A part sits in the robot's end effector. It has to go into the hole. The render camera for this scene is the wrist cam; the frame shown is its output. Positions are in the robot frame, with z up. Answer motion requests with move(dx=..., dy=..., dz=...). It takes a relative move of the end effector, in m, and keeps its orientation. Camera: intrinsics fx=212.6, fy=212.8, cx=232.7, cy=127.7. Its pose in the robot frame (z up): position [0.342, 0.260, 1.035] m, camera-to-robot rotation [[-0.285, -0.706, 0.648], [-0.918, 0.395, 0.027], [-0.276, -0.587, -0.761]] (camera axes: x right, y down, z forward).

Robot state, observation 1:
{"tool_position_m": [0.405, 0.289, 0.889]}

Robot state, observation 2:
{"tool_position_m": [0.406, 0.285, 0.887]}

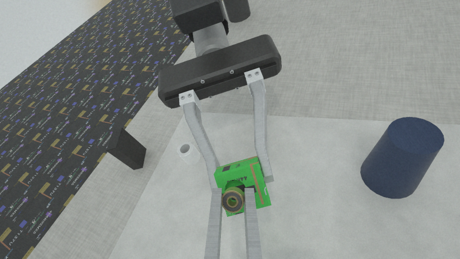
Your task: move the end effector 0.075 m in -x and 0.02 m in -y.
move(dx=-0.075, dy=-0.020, dz=0.000)
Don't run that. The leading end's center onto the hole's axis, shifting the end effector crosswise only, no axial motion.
move(dx=0.001, dy=-0.001, dz=0.001)
